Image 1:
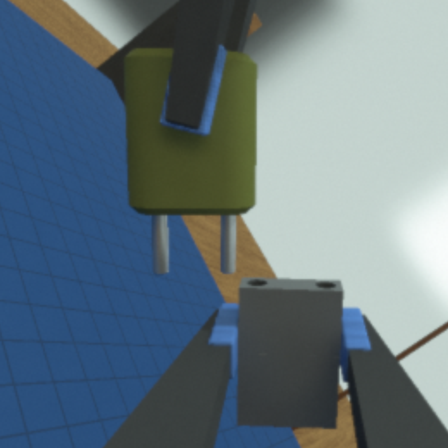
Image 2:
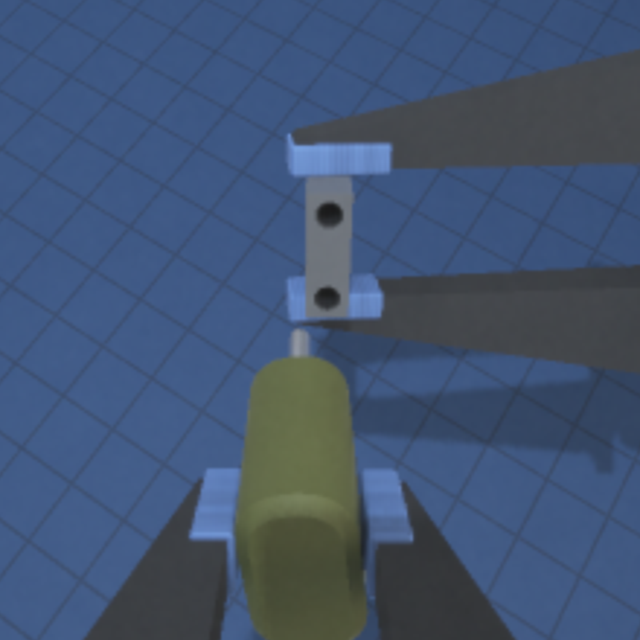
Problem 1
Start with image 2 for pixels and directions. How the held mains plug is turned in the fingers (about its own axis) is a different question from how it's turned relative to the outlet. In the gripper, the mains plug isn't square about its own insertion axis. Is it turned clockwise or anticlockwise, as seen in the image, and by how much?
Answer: anticlockwise, 7°
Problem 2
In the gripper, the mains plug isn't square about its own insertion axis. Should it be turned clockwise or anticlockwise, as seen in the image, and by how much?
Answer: clockwise, 7°
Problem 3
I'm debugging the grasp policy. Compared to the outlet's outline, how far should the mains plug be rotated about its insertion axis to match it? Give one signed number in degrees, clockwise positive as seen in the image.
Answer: 7°
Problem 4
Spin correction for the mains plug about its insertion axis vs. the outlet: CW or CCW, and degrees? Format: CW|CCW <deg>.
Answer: CW 7
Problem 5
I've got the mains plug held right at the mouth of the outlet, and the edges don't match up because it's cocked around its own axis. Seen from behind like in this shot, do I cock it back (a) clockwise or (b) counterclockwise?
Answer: a
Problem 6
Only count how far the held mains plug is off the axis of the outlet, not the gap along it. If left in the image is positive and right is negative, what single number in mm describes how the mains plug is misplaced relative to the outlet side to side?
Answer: +5.6 mm
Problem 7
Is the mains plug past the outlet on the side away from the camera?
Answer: Yes
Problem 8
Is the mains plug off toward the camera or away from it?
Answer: away
